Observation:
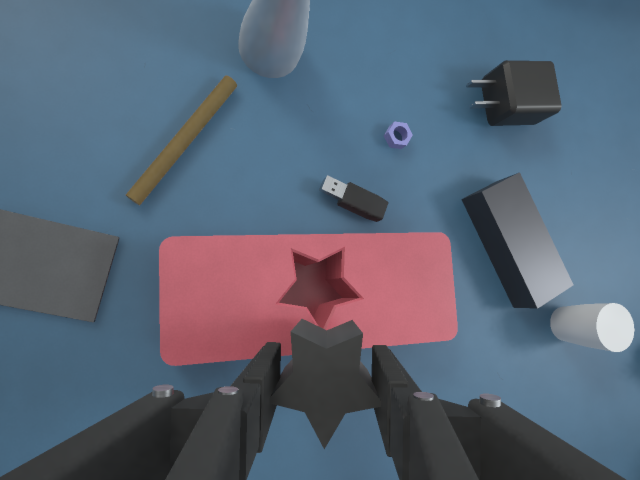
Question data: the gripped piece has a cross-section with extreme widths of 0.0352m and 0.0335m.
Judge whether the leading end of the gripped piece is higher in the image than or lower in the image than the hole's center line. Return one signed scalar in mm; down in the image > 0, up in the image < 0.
+28.6

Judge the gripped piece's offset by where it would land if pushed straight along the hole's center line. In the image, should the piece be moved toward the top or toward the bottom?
Top

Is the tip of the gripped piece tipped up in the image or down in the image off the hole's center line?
Up

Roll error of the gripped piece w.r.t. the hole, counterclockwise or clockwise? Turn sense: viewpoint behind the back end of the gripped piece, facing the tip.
Clockwise

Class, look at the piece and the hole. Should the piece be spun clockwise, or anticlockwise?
anticlockwise

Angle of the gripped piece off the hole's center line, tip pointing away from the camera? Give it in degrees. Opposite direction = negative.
+16

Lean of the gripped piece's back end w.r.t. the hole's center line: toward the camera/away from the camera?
Toward
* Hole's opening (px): [320, 286]
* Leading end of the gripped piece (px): [326, 354]
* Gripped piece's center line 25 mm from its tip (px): [326, 364]
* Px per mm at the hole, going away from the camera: 2.1
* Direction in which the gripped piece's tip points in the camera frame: [0.02, 0.11, 0.99]
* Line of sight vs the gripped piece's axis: 8 degrees
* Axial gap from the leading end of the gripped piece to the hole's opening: 7.5 mm
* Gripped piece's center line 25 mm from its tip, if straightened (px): [345, 362]
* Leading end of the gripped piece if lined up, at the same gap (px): [324, 285]
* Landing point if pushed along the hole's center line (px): [321, 352]
